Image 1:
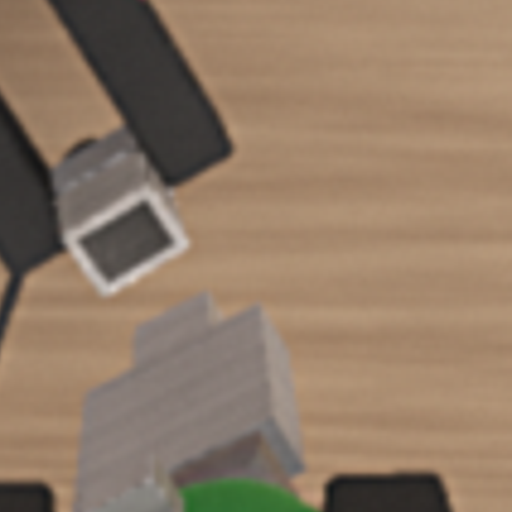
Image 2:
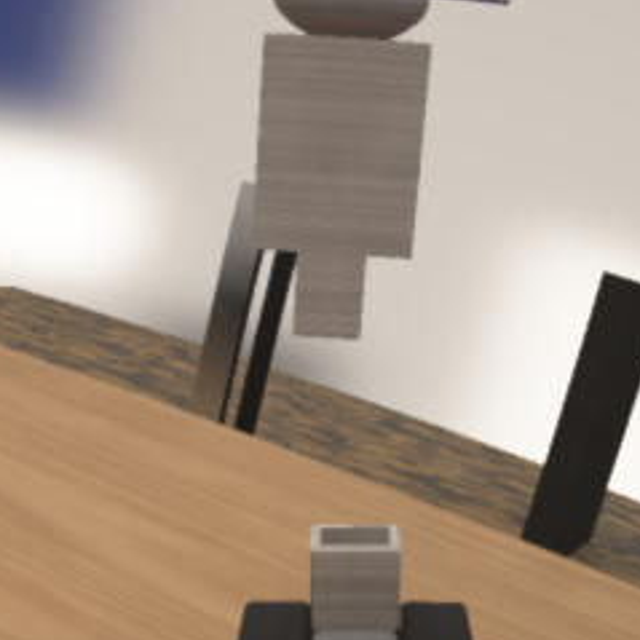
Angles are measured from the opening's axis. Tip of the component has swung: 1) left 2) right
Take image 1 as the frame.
2

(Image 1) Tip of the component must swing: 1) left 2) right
1

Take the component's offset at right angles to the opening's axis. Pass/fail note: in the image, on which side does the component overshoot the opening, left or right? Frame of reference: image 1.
Right

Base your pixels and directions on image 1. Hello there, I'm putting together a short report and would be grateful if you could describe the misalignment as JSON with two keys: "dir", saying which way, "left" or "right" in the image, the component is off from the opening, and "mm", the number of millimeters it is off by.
{"dir": "right", "mm": 4}

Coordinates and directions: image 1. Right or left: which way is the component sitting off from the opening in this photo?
right

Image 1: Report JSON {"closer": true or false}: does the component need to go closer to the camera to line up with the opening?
{"closer": false}

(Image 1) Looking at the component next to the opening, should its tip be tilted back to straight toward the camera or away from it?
Its tip should be tilted back toward the camera.

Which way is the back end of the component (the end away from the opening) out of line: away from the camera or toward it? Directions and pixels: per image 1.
Toward it
